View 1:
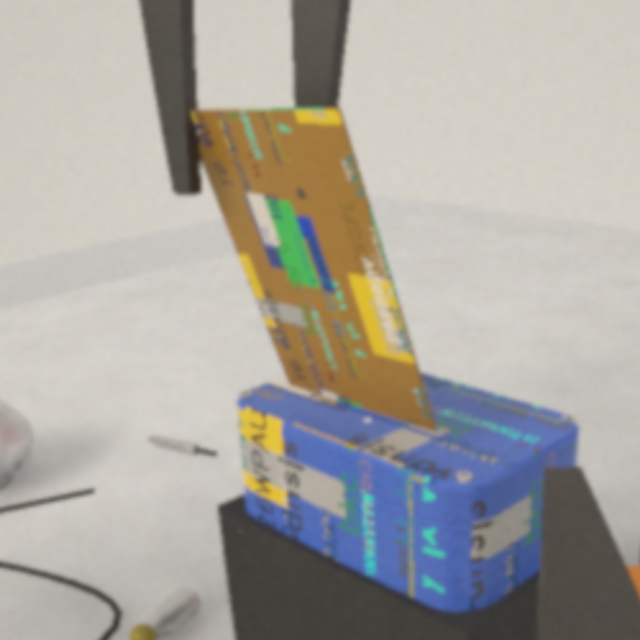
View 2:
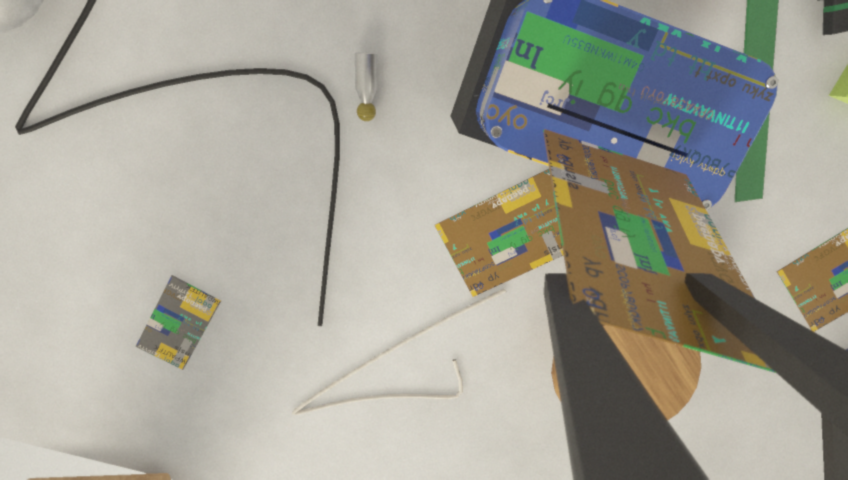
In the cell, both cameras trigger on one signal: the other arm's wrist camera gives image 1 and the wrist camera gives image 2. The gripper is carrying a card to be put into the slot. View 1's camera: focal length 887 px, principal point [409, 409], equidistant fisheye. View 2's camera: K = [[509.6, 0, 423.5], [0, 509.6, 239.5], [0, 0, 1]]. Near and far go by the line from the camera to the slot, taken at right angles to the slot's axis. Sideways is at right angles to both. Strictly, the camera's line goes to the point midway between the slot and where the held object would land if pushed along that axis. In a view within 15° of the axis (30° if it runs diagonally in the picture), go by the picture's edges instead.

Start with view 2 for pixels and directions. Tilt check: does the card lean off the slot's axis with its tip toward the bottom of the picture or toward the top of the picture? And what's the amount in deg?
21° up
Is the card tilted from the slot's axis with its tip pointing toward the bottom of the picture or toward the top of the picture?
Up
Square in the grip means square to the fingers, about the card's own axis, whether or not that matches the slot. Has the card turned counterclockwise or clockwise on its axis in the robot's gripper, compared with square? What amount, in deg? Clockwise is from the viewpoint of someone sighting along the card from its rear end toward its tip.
16° clockwise
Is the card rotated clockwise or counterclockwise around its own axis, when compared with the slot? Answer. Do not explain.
Counterclockwise
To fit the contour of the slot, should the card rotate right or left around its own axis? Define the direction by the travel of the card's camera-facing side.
Right
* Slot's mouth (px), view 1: [376, 417]
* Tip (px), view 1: [358, 406]
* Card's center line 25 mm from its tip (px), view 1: [331, 330]
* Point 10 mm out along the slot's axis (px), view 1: [376, 383]
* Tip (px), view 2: [615, 152]
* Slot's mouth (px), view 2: [618, 130]
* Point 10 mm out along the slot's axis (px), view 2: [629, 134]
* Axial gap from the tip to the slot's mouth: 5 mm
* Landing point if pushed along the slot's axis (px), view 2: [610, 150]
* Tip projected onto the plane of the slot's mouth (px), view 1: [359, 425]
